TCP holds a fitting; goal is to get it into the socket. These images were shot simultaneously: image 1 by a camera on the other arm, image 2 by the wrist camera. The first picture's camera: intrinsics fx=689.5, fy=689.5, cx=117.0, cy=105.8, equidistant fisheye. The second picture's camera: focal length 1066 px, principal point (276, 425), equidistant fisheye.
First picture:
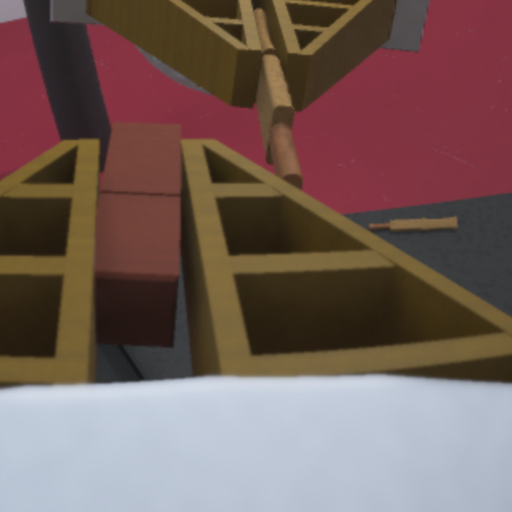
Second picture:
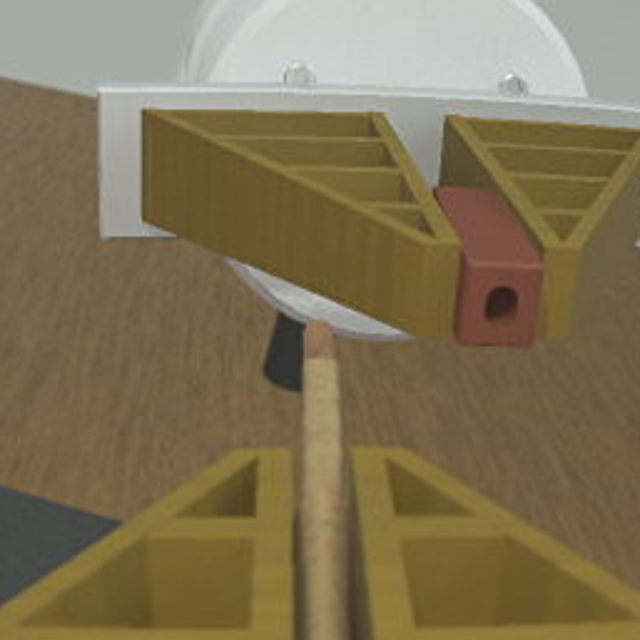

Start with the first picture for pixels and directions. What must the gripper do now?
Swing the fitting's rear end 2.5 degrees toward the camera, pivoting on its tip. Turn it 2.4 degrees clockwise, as seen from its rear end. Move the fitting 18.4 mm left and 7.0 mm toward the camera. Then push it straight in.
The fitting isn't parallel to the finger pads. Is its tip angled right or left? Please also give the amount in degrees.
left, 1.3 degrees
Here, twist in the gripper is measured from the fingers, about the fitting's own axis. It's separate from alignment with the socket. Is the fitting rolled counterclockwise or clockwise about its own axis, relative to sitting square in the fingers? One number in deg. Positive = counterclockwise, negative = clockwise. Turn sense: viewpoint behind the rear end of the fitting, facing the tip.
0.0
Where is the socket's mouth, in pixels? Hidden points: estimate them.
(146, 154)
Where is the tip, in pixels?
(291, 187)
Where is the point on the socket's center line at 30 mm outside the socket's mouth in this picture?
(155, 60)
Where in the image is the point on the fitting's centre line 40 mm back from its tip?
(265, 72)
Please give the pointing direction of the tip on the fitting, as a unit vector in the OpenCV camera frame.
[-0.11, 0.42, -0.90]
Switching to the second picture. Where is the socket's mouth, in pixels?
(501, 306)
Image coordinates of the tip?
(319, 336)
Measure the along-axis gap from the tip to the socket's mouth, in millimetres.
0.2 mm
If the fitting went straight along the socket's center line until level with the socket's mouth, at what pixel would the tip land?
(318, 336)
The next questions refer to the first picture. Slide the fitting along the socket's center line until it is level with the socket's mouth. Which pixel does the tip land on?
(291, 188)
